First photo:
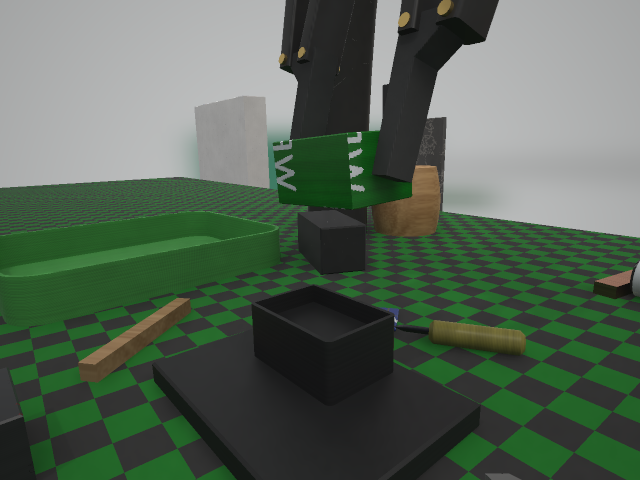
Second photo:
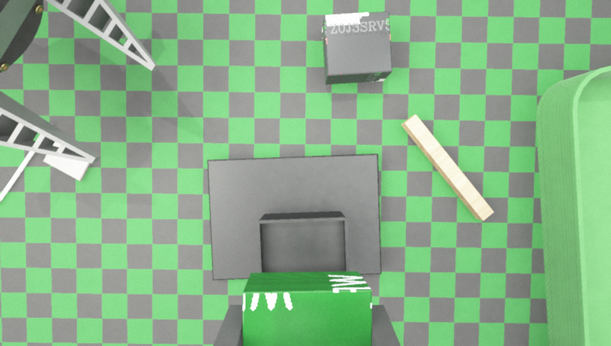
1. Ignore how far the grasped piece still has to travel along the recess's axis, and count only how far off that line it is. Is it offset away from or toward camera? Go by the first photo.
Away
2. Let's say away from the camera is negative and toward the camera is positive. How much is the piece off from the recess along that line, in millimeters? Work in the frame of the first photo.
-9 mm
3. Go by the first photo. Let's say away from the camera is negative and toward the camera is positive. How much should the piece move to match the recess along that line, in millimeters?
+9 mm
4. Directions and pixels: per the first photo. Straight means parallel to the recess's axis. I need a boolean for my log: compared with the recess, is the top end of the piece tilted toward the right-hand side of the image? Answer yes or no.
no
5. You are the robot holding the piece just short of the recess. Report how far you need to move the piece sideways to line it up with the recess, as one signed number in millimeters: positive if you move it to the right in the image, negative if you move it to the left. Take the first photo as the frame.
-10 mm
